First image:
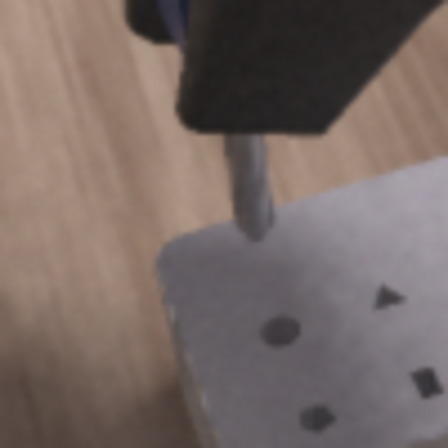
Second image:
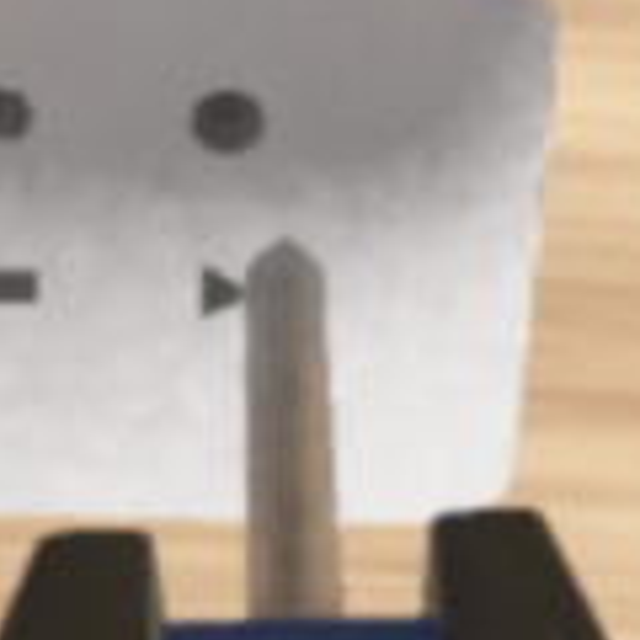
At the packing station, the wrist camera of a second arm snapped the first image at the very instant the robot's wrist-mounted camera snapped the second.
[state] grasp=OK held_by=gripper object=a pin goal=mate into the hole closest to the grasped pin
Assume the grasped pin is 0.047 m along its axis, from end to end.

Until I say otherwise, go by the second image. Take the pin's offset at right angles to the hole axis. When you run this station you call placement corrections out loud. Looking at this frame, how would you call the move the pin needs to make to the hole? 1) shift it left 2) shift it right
1
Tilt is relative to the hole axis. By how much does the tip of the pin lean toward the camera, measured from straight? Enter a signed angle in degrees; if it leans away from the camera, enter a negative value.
2°
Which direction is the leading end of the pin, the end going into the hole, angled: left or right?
left
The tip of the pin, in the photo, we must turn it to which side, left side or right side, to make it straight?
right
